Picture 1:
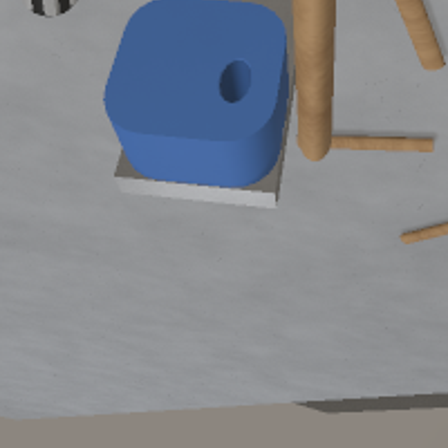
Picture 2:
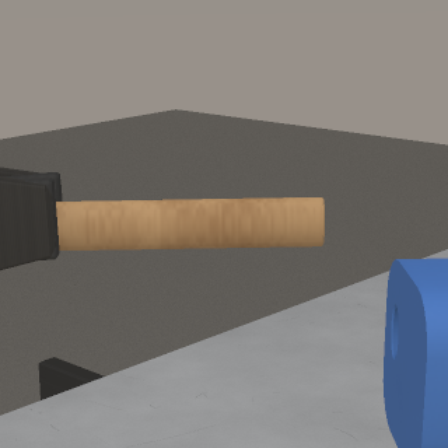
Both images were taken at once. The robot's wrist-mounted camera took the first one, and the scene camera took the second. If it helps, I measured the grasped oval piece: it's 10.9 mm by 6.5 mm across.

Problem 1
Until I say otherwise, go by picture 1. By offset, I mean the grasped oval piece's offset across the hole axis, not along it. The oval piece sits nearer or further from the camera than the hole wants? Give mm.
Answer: Nearer, 22.7 mm.

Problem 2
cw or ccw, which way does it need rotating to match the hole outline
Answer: cw

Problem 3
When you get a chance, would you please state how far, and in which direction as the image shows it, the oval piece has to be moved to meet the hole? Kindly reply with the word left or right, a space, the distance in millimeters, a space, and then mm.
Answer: left 15.3 mm

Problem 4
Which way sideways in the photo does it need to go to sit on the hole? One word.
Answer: left

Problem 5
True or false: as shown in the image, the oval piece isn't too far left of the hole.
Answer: True
